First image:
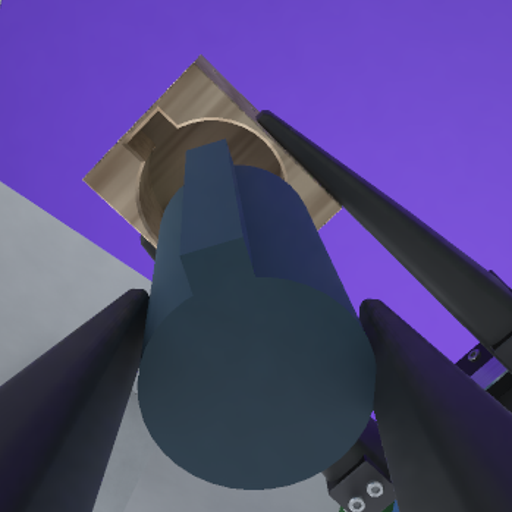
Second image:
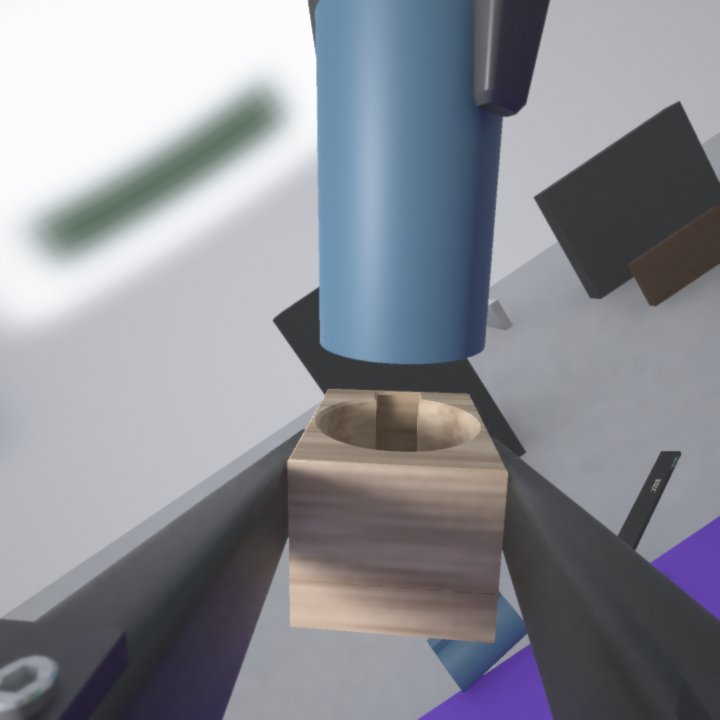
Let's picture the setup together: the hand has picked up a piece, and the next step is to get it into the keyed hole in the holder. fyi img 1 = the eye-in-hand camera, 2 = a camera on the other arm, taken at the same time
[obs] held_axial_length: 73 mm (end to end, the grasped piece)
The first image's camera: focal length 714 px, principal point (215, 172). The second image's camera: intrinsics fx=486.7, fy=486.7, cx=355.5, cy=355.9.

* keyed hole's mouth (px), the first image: (212, 194)
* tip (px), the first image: (235, 239)
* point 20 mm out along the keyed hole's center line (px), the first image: (209, 211)
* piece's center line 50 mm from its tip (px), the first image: (248, 325)
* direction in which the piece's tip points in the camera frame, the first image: [-0.03, -0.27, 0.96]
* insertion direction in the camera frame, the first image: [0.03, -0.22, 0.98]
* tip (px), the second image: (401, 341)
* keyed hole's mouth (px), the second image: (396, 420)
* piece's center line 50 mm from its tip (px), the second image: (407, 131)
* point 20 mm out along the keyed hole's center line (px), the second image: (399, 351)
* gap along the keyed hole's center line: 24.7 mm
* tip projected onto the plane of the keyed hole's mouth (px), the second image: (398, 431)
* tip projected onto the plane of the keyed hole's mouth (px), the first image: (235, 214)
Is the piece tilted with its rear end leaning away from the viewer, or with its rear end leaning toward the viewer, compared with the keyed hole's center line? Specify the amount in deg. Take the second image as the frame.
toward, 4 degrees
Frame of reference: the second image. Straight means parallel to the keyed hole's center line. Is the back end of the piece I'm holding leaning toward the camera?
Yes.
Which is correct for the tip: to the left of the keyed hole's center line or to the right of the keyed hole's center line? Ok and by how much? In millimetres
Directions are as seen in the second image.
right, 0.5 mm
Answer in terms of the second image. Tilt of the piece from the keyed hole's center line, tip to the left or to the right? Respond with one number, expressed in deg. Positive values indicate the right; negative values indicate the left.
0
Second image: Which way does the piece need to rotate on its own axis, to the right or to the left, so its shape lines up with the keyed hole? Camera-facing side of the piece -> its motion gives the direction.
right
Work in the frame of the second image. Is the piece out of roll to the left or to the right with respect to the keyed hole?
left
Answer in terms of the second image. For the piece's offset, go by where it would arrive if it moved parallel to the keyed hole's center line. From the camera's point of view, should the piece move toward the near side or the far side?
Toward the far side.
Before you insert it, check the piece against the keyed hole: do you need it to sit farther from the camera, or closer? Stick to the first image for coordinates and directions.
Closer
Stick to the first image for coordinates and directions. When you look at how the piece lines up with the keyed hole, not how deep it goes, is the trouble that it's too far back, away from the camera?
Yes
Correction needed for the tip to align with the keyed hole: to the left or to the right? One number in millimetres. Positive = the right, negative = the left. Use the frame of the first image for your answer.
-7.6
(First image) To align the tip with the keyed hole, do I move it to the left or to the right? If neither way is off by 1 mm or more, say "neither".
left
